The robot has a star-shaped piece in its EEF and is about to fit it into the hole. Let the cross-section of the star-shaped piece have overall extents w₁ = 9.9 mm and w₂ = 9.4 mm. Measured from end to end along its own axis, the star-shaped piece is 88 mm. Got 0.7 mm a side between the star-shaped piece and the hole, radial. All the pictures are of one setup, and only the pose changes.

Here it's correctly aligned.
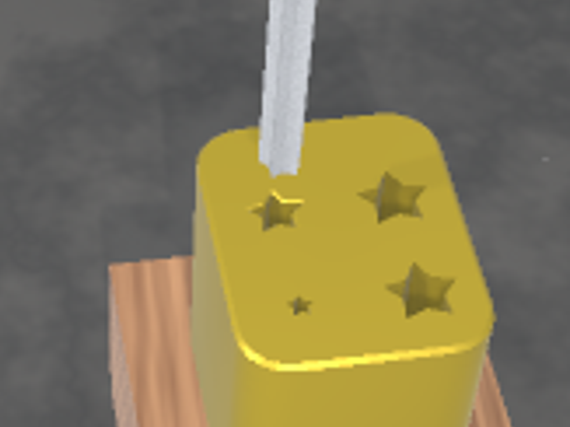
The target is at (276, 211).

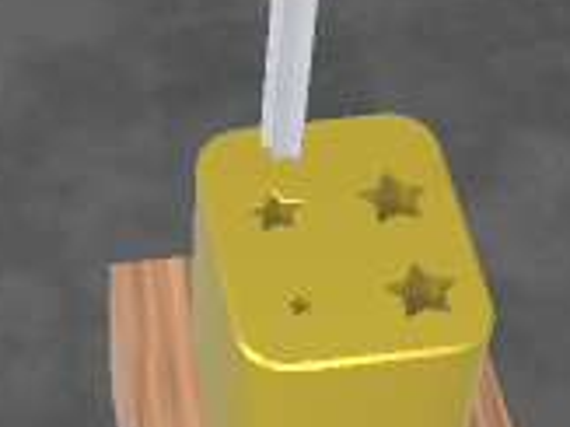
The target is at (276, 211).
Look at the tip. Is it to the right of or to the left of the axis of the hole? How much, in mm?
Right, 0.1 mm
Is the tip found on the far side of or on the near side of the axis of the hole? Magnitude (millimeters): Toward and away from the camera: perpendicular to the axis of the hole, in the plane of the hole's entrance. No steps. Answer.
Near side, 0.6 mm
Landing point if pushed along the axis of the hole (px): (276, 213)

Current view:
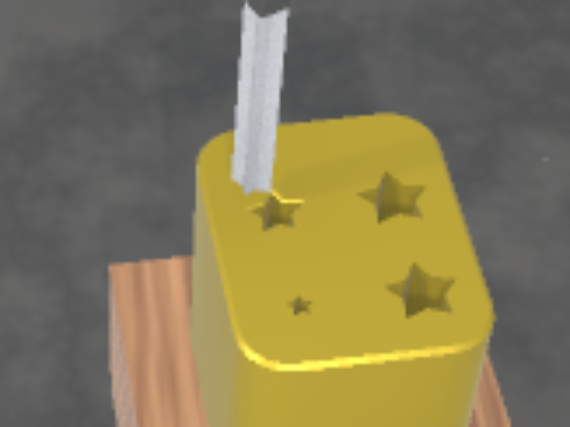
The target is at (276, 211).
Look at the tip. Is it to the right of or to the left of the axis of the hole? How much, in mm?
Left, 5.9 mm
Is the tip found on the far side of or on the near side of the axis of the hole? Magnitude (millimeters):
Far side, 4.0 mm
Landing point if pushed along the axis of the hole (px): (252, 197)

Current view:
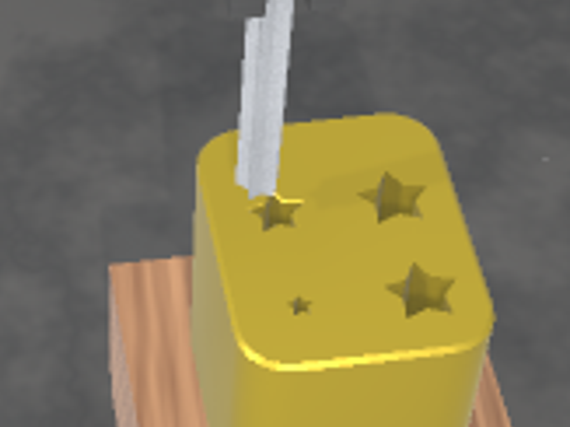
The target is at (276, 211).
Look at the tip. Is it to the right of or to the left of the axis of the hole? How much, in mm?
Left, 4.7 mm
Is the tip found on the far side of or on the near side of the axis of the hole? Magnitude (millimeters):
Near side, 1.1 mm
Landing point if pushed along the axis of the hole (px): (255, 213)

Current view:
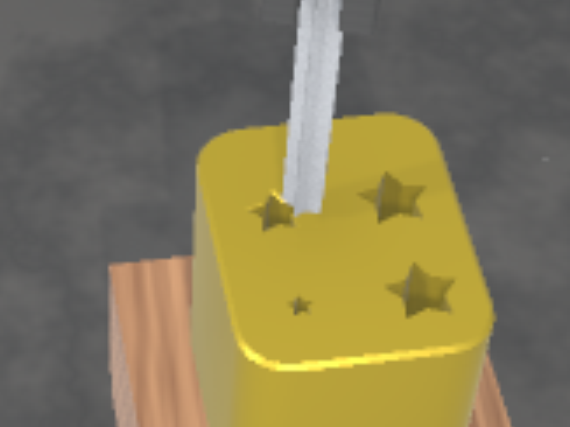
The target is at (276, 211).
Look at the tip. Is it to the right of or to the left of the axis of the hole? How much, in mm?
Right, 6.2 mm
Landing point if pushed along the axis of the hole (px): (302, 212)

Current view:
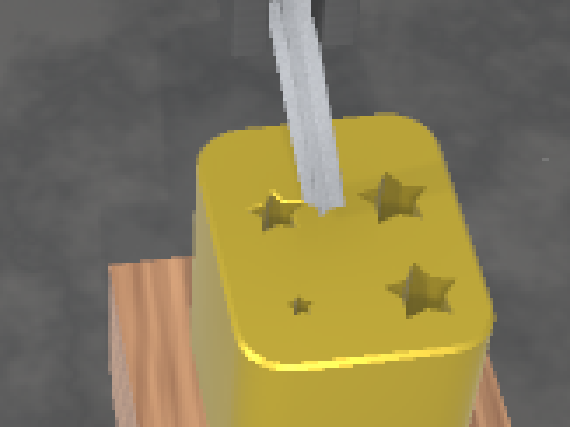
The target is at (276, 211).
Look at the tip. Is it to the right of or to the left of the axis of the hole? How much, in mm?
Right, 11.3 mm
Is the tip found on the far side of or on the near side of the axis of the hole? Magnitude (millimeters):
Far side, 2.6 mm
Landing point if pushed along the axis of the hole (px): (325, 207)

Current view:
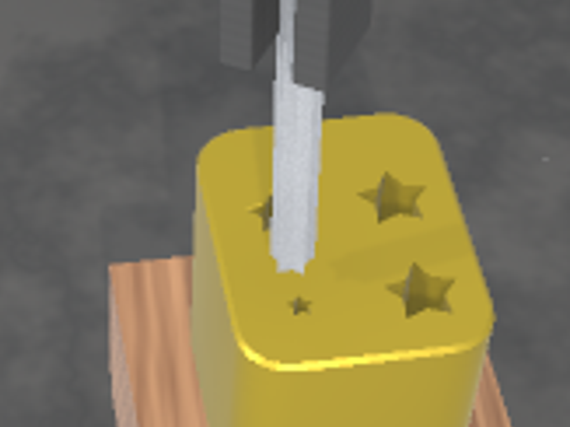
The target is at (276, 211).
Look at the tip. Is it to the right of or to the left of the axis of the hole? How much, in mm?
Right, 4.7 mm
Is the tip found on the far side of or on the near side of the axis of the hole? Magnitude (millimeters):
Near side, 21.9 mm
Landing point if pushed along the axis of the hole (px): (290, 283)

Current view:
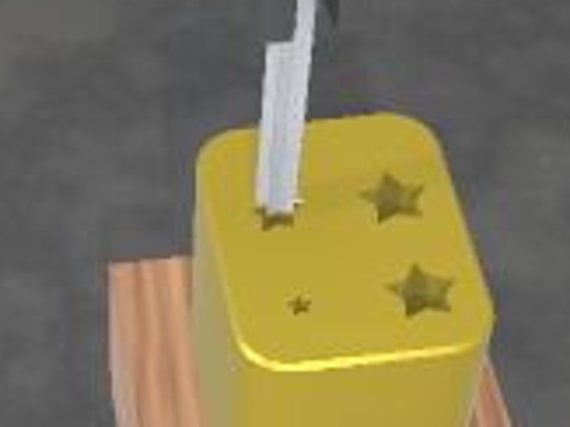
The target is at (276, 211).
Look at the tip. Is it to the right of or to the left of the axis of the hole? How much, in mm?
0.0 mm
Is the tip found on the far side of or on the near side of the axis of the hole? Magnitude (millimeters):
Far side, 0.5 mm
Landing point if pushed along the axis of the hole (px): (276, 210)
